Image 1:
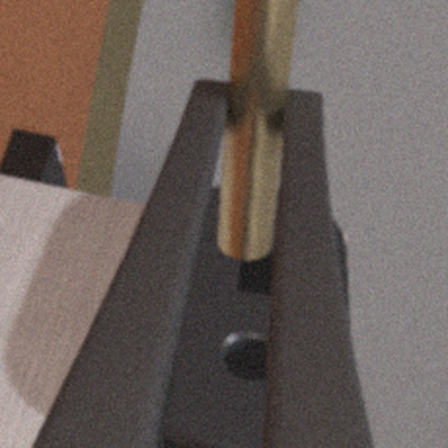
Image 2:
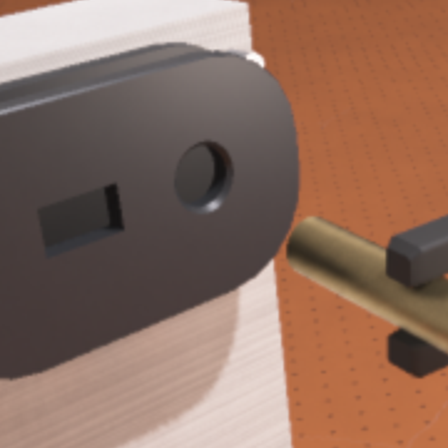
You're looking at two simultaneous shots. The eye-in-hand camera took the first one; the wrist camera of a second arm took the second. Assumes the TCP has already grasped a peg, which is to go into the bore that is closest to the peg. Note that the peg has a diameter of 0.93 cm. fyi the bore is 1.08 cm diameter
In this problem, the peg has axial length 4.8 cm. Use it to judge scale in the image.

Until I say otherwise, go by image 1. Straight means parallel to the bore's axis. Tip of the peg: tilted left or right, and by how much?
Right by 3°
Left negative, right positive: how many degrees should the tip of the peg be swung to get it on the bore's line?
-3°
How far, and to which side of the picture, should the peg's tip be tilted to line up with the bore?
3° to the left
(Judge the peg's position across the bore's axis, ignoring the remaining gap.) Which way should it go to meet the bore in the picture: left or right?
Right
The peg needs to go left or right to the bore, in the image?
Right
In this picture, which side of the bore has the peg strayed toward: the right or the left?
It has strayed toward the left.
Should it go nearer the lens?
Yes
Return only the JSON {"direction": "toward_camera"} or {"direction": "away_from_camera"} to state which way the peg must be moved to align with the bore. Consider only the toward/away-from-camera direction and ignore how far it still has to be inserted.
{"direction": "toward_camera"}
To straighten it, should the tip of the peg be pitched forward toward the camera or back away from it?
The tip should be pitched back away from the camera.
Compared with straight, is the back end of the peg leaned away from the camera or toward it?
Away from the camera
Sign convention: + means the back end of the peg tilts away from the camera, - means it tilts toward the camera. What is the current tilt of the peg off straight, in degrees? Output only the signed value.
+5
